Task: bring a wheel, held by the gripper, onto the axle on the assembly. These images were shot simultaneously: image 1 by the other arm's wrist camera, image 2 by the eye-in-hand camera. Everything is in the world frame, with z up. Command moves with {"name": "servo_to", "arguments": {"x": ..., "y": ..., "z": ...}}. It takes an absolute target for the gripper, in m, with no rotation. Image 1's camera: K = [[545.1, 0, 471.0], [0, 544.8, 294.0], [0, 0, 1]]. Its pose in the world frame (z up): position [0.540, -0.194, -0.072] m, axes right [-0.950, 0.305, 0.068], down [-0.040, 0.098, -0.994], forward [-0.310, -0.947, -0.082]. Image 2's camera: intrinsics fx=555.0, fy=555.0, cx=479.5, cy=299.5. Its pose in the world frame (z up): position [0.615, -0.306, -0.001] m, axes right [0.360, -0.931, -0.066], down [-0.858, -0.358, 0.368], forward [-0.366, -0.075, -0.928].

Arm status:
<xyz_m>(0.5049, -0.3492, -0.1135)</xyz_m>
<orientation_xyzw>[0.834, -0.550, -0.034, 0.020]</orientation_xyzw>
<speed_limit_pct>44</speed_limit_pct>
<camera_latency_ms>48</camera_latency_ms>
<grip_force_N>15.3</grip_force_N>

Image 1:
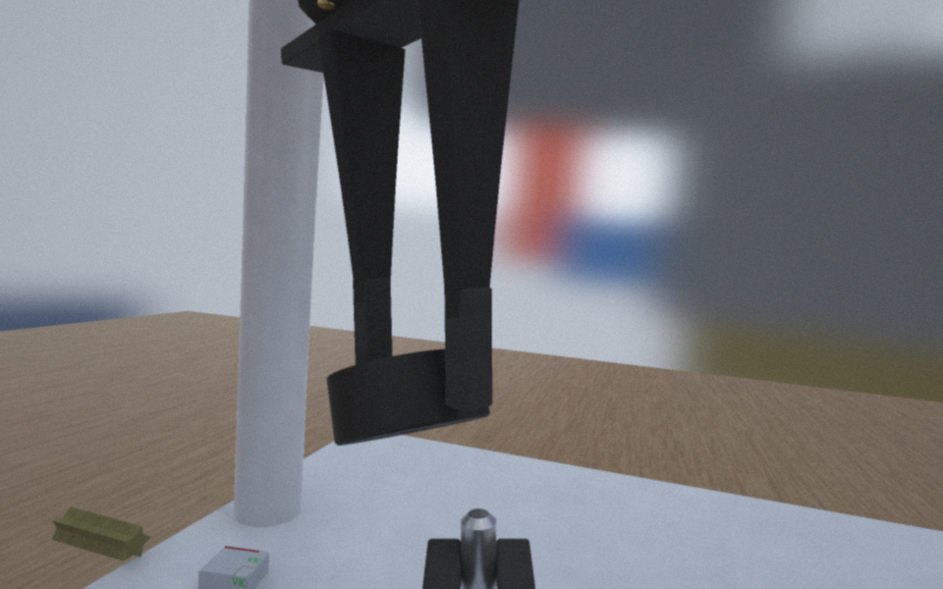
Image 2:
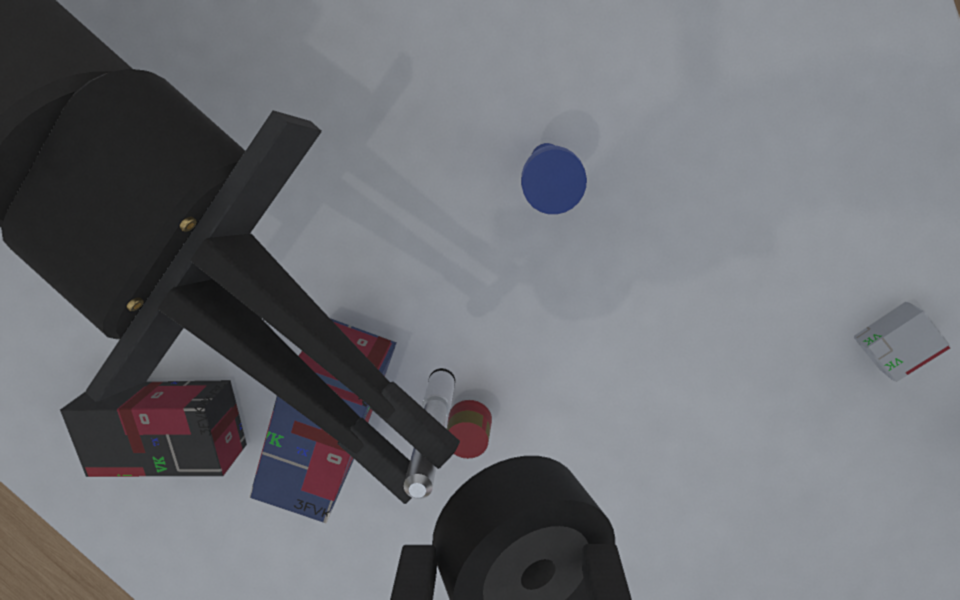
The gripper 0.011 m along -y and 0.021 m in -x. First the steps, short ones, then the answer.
Now at (0.5049, -0.3492, -0.1135)
Move by (-0.0210, -0.0110, 0.0000)
x: 0.5049 - 0.0210 = 0.4839
y: -0.3492 - 0.0110 = -0.3602
z: -0.1135 + 0.0000 = -0.1135
Answer: {"name": "servo_to", "arguments": {"x": 0.4839, "y": -0.3602, "z": -0.1135}}
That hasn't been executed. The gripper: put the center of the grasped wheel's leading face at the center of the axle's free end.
{"name": "servo_to", "arguments": {"x": 0.4927, "y": -0.3229, "z": -0.1270}}
